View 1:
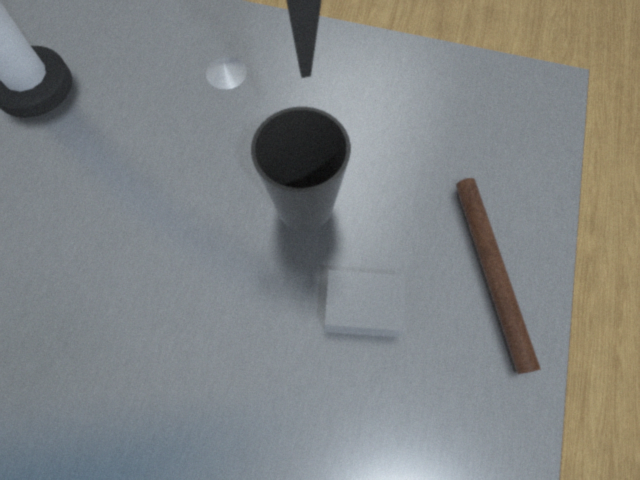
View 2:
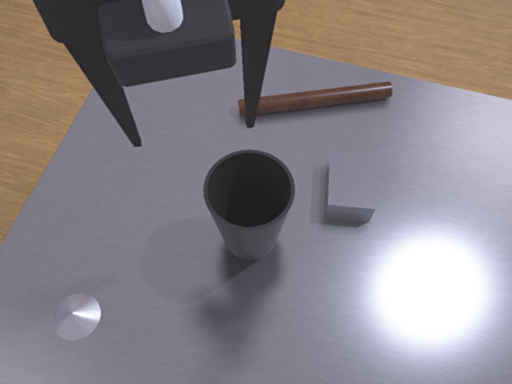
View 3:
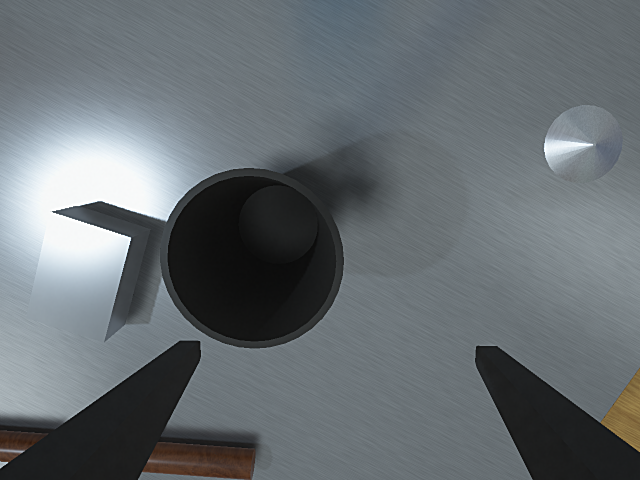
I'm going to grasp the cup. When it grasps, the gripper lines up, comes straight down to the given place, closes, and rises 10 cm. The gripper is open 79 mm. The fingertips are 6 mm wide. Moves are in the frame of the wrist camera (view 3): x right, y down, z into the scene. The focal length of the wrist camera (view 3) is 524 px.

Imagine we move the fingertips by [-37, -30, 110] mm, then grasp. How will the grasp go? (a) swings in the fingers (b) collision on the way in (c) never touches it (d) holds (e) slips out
b

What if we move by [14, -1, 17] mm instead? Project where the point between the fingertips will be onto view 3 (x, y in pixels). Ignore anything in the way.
[380, 335]

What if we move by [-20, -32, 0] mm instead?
[266, 239]

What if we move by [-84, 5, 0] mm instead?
[46, 368]

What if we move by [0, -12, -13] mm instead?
[338, 316]

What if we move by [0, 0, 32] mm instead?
[333, 331]

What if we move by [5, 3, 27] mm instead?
[348, 343]

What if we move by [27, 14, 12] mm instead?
[422, 388]
